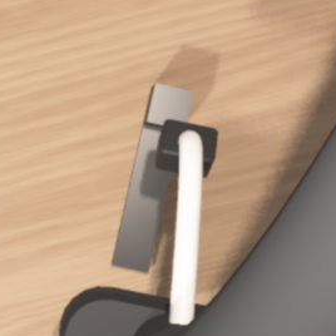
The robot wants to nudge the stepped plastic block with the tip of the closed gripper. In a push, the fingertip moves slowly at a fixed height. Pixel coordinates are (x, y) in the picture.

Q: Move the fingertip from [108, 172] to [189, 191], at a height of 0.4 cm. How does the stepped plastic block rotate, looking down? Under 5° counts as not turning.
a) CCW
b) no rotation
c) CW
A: a
